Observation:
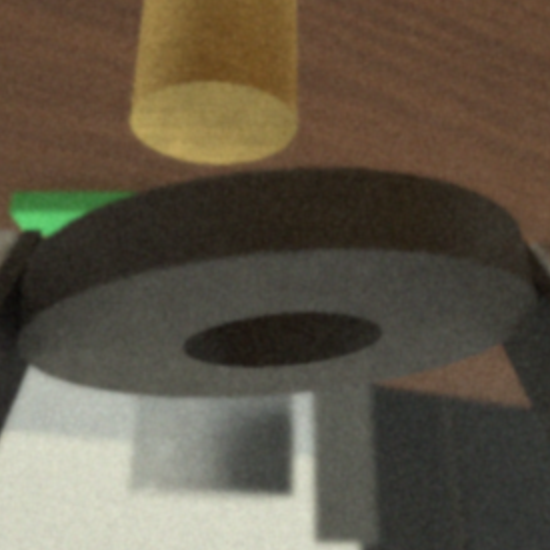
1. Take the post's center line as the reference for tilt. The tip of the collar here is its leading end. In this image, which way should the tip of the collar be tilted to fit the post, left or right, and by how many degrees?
Right, 4 degrees

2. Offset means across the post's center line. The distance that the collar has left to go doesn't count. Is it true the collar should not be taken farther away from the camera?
Yes

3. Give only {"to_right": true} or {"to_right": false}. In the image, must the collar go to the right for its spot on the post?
{"to_right": false}
